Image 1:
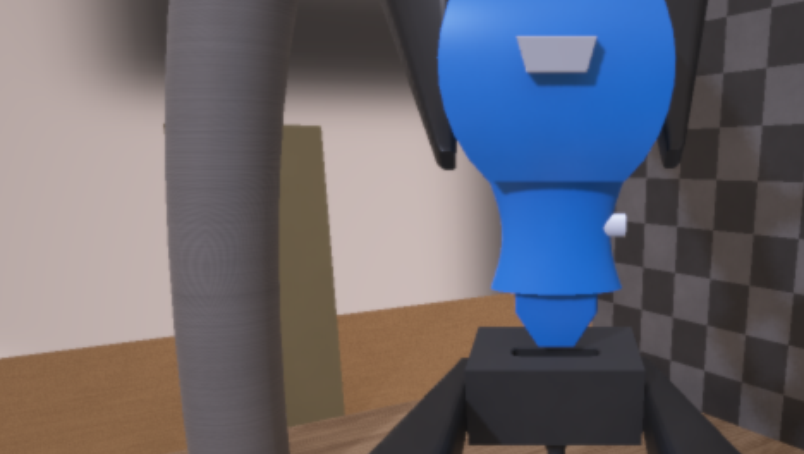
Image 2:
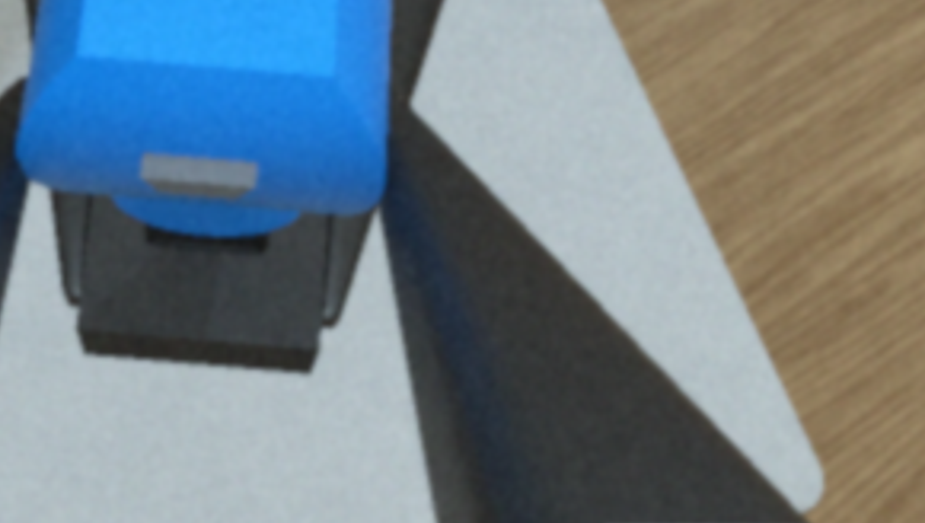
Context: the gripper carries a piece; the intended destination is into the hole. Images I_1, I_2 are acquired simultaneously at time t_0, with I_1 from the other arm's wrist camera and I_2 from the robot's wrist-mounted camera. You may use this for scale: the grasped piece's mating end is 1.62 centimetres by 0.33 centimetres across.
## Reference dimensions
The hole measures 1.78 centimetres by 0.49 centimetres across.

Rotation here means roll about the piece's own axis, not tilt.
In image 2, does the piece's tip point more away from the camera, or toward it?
away
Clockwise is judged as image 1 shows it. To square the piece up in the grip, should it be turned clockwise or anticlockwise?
anticlockwise
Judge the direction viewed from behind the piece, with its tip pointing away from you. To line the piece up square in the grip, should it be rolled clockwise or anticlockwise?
anticlockwise
